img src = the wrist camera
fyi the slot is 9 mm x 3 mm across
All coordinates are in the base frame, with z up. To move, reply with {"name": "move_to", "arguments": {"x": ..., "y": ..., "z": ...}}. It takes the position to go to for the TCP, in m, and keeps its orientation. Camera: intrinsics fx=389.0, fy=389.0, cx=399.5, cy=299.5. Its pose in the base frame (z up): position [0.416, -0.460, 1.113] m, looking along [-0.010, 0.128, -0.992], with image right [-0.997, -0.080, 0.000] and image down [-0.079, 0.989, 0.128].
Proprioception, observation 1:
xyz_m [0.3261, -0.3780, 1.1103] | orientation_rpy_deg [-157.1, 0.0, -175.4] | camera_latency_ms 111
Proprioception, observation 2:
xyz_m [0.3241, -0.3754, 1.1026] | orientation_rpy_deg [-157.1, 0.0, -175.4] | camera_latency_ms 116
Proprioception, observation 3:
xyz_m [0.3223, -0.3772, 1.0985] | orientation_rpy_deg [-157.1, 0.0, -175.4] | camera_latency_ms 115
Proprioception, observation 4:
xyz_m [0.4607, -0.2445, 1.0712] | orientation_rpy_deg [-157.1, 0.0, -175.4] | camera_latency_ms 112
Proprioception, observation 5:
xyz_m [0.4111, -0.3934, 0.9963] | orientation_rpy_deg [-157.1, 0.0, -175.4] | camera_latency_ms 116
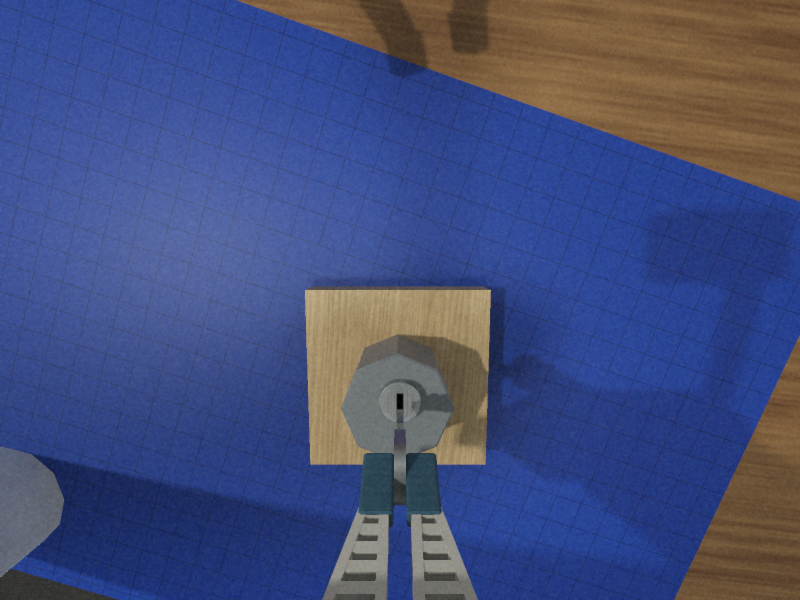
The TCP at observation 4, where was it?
[0.4607, -0.2445, 1.0712]
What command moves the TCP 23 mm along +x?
{"name": "move_to", "arguments": {"x": 0.4341, "y": -0.3934, "z": 0.9963}}
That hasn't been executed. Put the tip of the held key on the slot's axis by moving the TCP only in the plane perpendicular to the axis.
{"name": "move_to", "arguments": {"x": 0.4111, "y": -0.3934, "z": 0.9963}}
